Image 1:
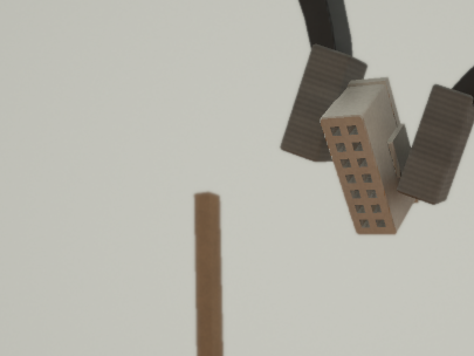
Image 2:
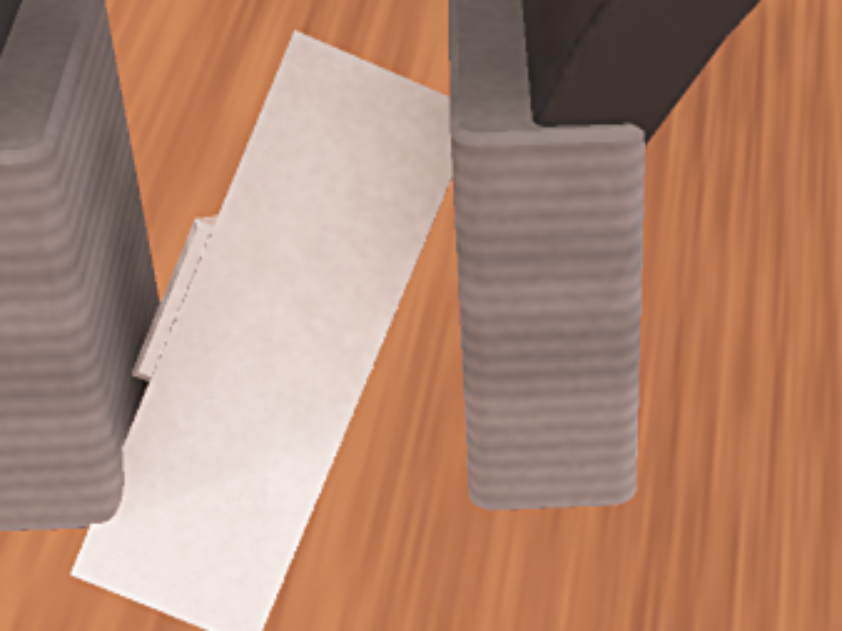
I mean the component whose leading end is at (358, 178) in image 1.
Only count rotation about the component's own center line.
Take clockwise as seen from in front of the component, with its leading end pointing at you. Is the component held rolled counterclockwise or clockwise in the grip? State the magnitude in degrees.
25° counterclockwise
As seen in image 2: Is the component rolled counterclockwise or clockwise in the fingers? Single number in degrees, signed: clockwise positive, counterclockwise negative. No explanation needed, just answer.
25
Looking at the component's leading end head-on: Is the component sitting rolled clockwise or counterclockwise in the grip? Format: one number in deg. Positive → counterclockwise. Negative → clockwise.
25
